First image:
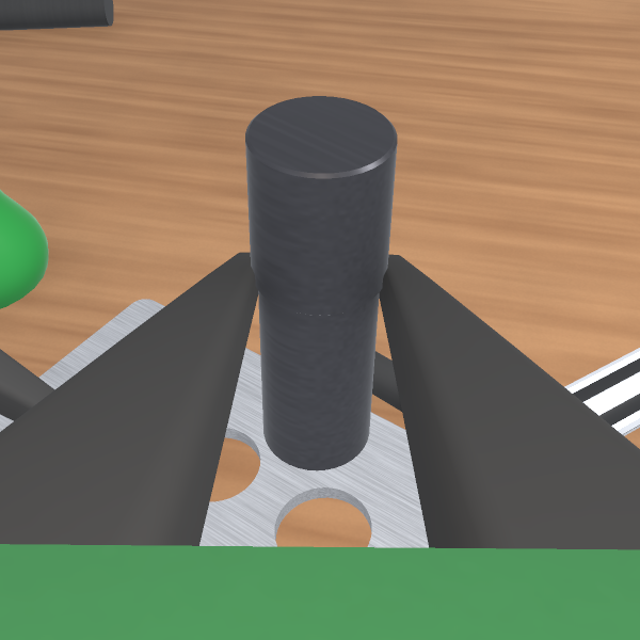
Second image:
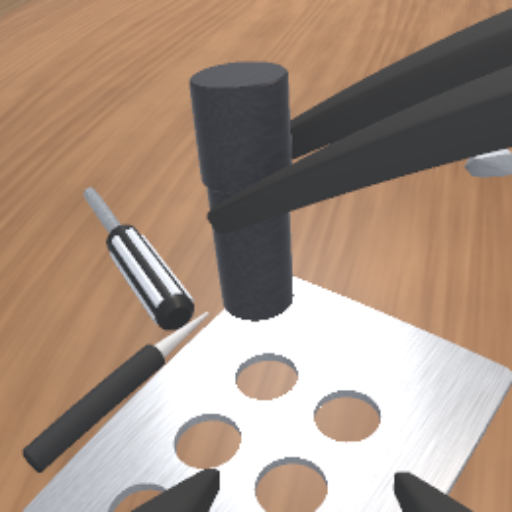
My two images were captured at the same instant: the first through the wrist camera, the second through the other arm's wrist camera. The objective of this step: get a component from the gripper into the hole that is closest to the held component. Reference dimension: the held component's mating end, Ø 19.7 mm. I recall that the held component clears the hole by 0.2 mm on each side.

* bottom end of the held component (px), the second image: (258, 302)
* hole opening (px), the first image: (323, 528)
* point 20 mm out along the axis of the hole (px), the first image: (318, 467)
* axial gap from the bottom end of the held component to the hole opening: 30.6 mm
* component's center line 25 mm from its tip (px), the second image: (251, 225)
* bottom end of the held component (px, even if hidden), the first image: (316, 432)
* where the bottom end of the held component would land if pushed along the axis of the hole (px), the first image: (323, 528)
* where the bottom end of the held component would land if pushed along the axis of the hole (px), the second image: (266, 375)
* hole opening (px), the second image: (266, 375)
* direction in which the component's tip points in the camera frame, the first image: [-0.03, 0.79, 0.61]
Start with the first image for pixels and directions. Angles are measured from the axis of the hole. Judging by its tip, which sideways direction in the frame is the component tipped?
Left
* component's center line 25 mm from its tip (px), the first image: (318, 335)
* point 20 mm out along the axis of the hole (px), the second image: (261, 329)
